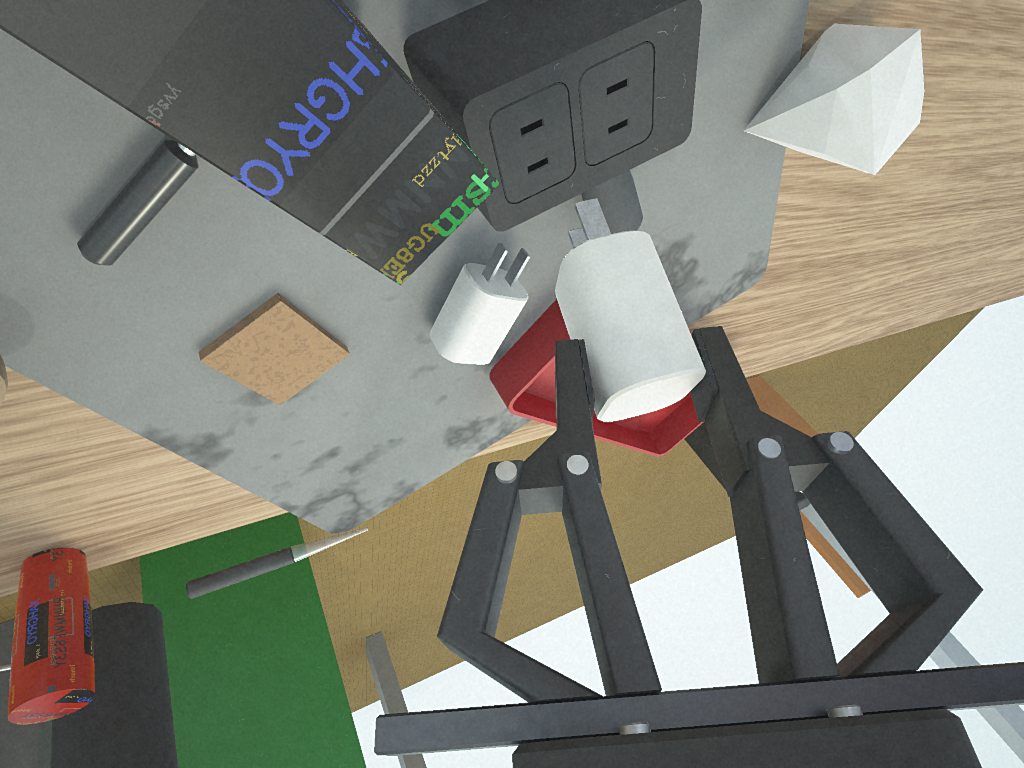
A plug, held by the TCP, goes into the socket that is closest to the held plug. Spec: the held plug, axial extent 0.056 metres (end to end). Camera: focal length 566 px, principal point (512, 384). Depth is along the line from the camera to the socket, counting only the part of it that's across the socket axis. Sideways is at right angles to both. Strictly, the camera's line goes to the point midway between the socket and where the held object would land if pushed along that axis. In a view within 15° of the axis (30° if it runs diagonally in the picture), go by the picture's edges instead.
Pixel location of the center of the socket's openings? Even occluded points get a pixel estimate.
(535, 147)
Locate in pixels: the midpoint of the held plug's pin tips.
(581, 215)
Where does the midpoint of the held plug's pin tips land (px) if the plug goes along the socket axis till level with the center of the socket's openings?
(537, 169)
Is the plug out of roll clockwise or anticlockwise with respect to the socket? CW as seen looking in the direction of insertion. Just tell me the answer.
clockwise
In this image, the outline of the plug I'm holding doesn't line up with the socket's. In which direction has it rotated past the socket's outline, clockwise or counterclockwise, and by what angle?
Clockwise, 7°.
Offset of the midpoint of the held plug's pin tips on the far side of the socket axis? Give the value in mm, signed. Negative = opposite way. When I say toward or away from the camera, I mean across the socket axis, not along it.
6.2
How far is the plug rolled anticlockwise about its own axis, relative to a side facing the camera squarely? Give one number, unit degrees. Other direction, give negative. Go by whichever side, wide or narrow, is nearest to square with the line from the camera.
-21
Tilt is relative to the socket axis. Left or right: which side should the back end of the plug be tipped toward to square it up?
Right
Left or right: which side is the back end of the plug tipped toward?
Left
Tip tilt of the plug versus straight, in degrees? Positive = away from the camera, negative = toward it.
-8°
